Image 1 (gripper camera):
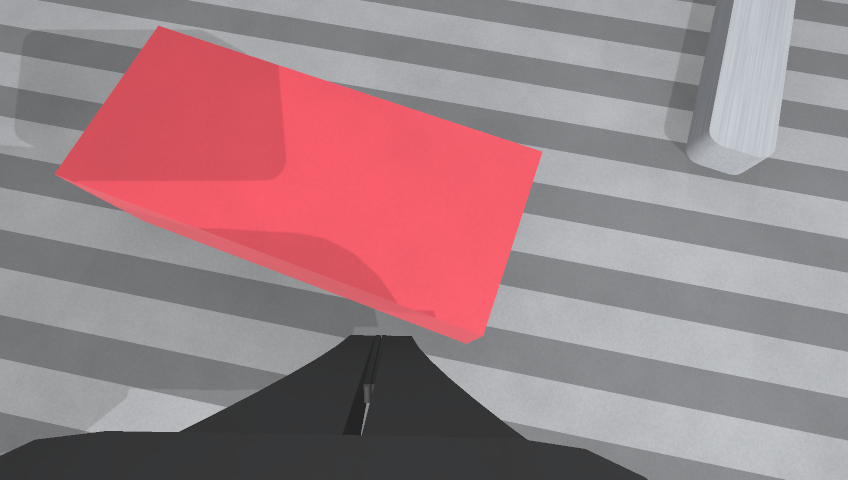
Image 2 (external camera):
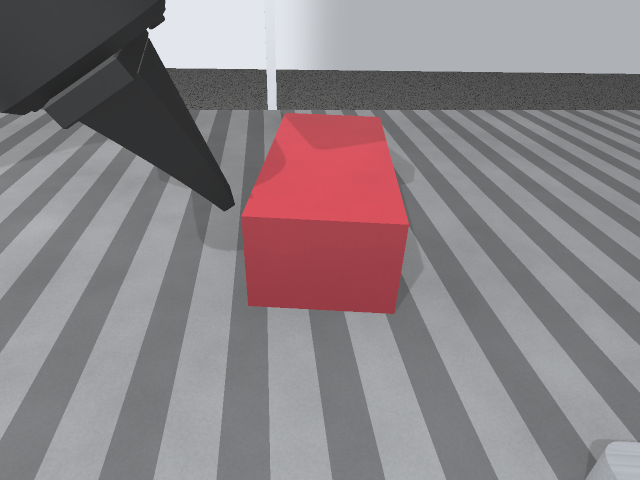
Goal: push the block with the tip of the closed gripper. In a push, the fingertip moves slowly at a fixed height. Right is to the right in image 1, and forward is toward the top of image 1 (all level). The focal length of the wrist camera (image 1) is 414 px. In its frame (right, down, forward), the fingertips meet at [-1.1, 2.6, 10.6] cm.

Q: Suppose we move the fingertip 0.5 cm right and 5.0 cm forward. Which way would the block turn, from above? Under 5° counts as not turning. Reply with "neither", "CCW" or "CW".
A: CCW

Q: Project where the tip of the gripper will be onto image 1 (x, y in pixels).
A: [404, 167]

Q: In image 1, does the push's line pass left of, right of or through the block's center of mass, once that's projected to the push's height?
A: Right of it
